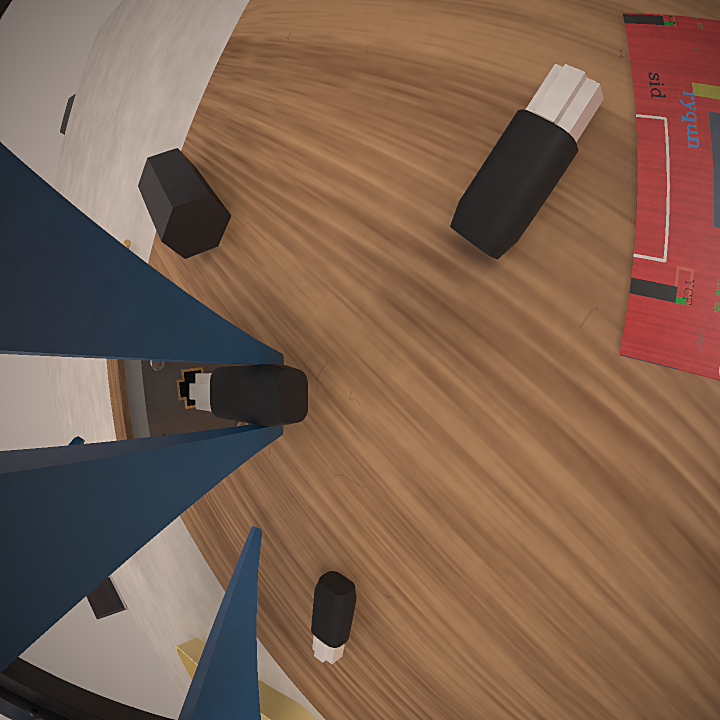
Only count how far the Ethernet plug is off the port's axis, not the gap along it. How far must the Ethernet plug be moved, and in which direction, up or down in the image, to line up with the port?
1 mm up

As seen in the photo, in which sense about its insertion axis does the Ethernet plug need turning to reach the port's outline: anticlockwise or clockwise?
anticlockwise
